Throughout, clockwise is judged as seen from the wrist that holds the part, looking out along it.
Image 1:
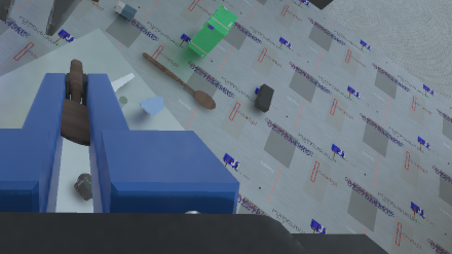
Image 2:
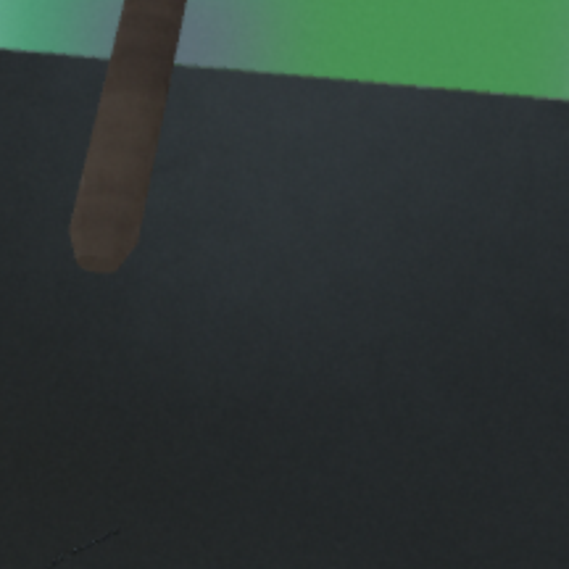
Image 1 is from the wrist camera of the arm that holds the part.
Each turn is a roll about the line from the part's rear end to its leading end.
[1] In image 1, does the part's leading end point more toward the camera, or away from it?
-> Away
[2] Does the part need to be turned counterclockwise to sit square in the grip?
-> Yes
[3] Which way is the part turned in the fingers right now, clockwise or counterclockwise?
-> Clockwise
